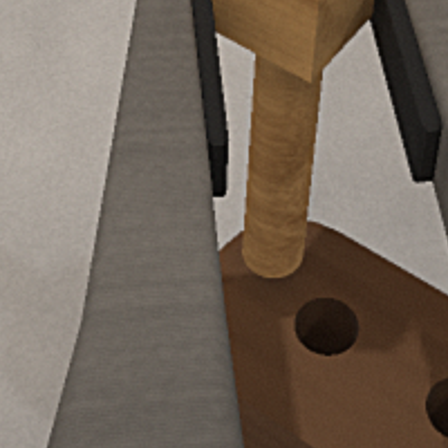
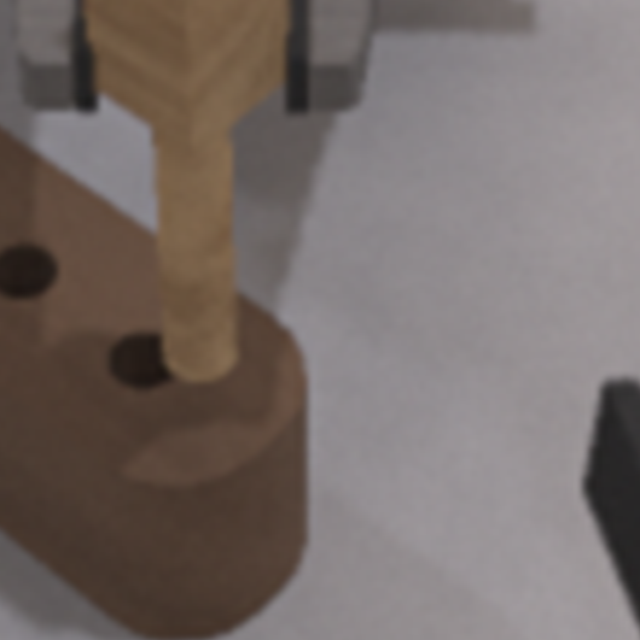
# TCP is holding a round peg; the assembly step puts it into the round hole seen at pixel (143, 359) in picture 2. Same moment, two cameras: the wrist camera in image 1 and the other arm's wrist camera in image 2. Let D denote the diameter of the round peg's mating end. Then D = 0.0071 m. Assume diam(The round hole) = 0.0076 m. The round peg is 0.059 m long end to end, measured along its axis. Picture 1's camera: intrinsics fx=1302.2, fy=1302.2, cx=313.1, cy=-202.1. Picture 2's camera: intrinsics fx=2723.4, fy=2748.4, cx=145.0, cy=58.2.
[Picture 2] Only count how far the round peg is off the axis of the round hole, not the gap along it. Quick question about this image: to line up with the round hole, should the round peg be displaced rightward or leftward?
It should be displaced leftward.
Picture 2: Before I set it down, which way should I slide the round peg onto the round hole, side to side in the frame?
Left
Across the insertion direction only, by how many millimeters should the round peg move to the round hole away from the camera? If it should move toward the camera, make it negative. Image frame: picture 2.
+6 mm
